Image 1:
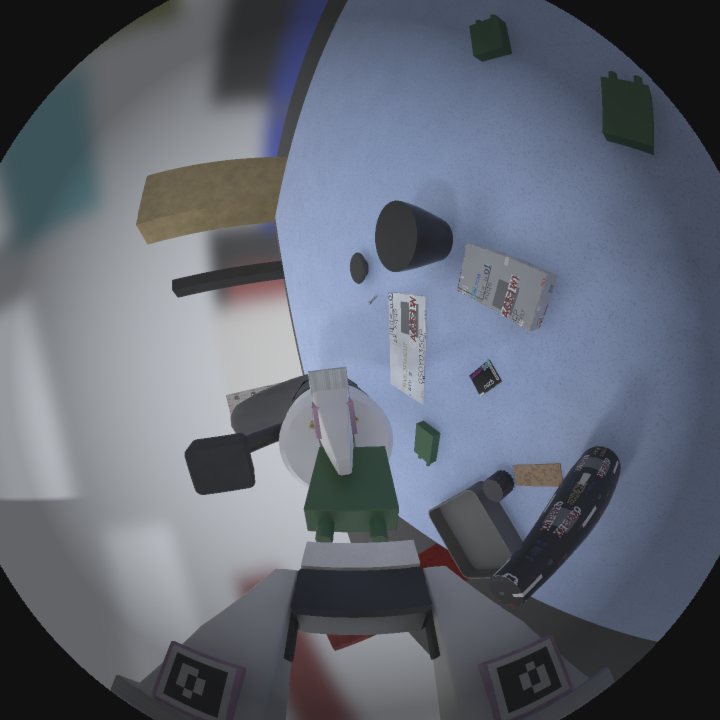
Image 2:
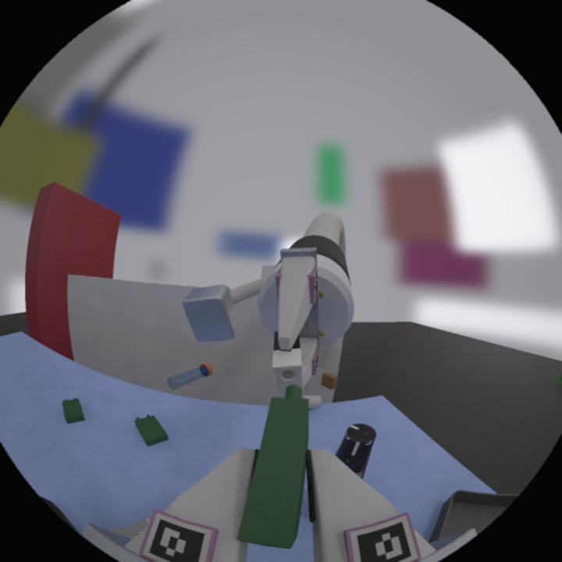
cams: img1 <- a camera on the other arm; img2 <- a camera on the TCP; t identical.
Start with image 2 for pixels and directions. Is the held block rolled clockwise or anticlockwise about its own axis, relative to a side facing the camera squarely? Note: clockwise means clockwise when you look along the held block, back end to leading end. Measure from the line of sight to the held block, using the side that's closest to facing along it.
anticlockwise

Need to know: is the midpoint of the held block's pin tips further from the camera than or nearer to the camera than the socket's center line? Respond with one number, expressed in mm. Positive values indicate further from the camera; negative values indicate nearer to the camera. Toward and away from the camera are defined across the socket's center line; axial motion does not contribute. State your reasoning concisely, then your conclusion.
Image 2: leading end at x=295, y=400, socket at x=290, y=387
Image 1: leading end at x=351, y=541, socket at x=360, y=555
Let g be the gap along the axis, d the offset away from image 2's camera, and s the offset to the right in image 2
s ≈ 2.1 mm
In image 2 it looks 6.0 mm out along the axis: 0.81 g + 0.59 d - 0.01 s = 6.0
In image 1 it looks -2.9 mm across the axis (right is positive): 1.0 d + 0.04 s = -2.9
Solving: g = 9.6 mm, d = -3.0 mm
=> -3.0

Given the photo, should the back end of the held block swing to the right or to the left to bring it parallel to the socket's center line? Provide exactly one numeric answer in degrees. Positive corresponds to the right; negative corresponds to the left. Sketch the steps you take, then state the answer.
Leading end at x=295, y=400
50 mm back along its center line: x=277, y=516
If it were straight, that would be at x=299, y=517
The difference has a component of 21.2 px to the left
At about 3.31 px/mm, that's 21.2 / 3.31 = 6.4 mm
Its back end leans asin(6.4 / 50) = 7° that way, so its leading end points to the right
=> 7

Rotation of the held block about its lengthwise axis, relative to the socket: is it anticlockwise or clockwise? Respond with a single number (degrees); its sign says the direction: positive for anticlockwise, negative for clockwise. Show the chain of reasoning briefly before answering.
Across its leading end, its midline runs from x=288, y=400 to x=302, y=400
Matched to the socket, that would run from x=288, y=400 to x=302, y=400
So it's rolled about 0°
=> 0

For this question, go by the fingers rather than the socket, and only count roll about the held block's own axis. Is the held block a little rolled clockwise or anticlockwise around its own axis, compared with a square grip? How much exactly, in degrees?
6 degrees anticlockwise
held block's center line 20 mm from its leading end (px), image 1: x=351, y=504
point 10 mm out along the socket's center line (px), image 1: x=360, y=535
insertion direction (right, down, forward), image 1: [0.00, 0.05, -1.00]
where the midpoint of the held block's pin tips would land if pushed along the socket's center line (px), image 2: x=294, y=383
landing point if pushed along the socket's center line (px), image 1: x=350, y=560
